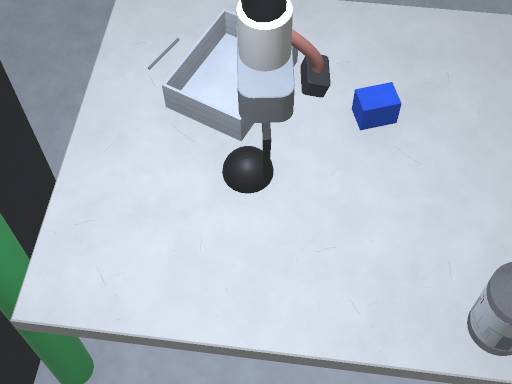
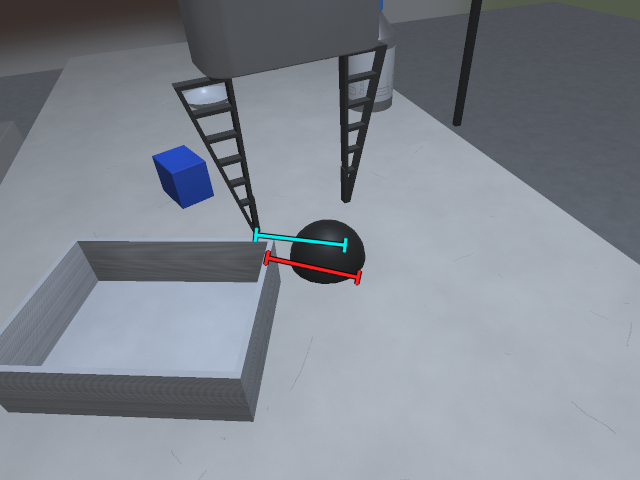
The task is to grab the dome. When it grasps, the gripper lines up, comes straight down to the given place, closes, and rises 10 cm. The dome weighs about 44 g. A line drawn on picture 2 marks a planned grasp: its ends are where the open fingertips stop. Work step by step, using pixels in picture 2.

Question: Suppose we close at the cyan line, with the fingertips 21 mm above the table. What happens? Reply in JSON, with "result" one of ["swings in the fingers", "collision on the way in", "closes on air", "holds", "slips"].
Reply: Open fingertips: [255, 234] and [345, 245]
Way in: a finger hits the dome at [346, 236].
Answer: {"result": "collision on the way in"}
